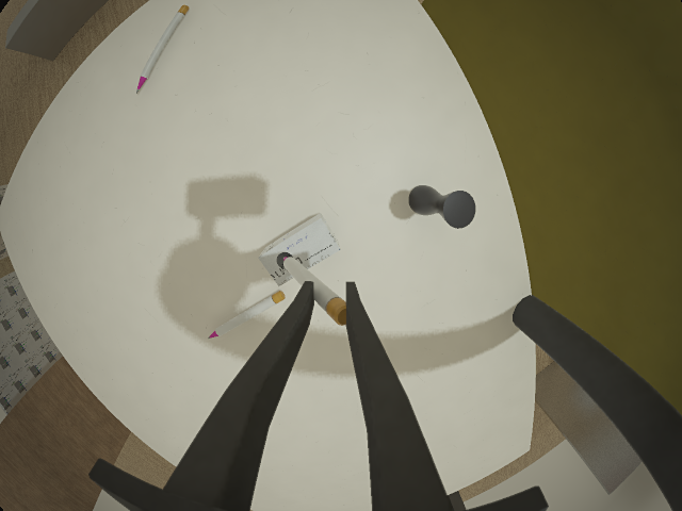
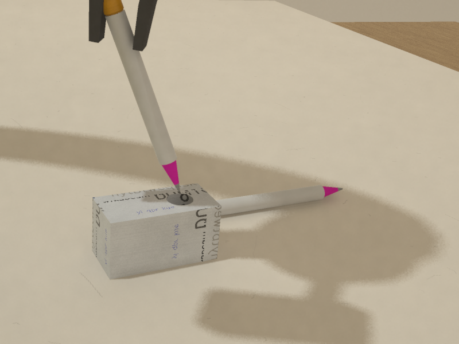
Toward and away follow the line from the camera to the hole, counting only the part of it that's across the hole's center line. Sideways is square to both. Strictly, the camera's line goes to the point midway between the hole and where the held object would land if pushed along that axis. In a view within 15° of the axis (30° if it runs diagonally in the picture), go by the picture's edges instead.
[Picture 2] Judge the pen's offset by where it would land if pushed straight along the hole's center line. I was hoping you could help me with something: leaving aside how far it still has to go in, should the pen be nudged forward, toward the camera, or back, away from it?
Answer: back
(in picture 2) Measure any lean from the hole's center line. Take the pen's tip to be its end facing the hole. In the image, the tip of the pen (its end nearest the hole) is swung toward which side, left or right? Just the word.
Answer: right
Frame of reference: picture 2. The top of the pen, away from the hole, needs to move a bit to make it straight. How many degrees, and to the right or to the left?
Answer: 21.1° to the right
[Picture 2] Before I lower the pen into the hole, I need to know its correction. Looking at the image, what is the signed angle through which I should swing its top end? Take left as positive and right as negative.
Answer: -21.1°
